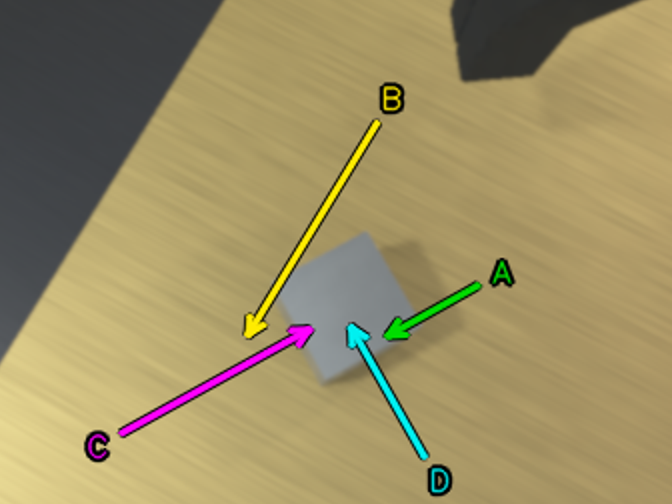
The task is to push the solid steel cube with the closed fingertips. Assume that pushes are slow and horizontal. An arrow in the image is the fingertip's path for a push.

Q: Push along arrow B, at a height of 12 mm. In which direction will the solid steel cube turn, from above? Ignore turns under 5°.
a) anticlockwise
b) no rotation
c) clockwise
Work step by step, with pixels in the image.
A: The push goes from (377, 123) to (248, 334).
In the image, it goes mostly down.
The center of mass is at (343, 311).
The push's line passes left of the center of mass.
Pushing down, left of the center of mass, turns it counterclockwise.
Answer: a
